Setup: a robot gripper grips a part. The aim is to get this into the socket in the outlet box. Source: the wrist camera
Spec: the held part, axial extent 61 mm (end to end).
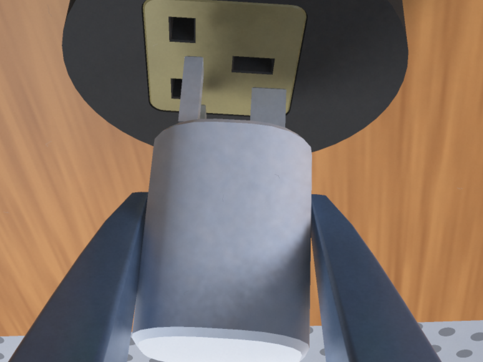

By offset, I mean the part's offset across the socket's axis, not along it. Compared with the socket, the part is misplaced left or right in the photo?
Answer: Right
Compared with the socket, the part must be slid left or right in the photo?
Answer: Left
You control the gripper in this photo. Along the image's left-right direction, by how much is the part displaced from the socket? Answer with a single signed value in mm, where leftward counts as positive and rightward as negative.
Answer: -3.9 mm
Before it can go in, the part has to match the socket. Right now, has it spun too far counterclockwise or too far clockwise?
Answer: counterclockwise
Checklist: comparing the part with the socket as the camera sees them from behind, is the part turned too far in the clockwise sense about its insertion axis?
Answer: No
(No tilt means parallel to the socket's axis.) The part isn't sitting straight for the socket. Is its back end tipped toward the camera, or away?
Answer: Away
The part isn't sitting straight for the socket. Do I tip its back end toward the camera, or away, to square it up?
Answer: Toward
